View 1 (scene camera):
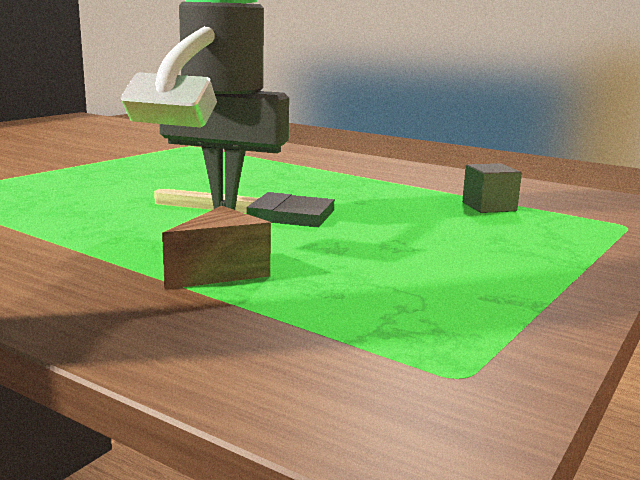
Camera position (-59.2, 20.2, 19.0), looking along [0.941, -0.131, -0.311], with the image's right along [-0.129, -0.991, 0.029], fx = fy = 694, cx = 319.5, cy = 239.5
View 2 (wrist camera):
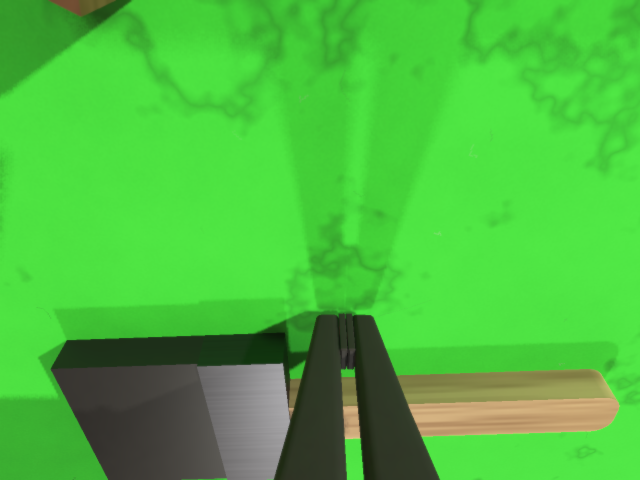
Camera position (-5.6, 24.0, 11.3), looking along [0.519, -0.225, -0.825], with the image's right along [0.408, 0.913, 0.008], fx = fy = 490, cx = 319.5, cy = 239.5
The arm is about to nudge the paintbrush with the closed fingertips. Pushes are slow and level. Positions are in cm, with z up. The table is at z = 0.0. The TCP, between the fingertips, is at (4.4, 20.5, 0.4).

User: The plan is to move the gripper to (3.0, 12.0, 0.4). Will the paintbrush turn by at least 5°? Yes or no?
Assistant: Yes

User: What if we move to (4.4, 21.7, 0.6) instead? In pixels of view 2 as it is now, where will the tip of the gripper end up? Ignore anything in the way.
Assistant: (383, 315)

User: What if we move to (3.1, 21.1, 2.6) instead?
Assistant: (351, 343)

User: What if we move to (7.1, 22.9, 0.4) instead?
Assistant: (445, 356)
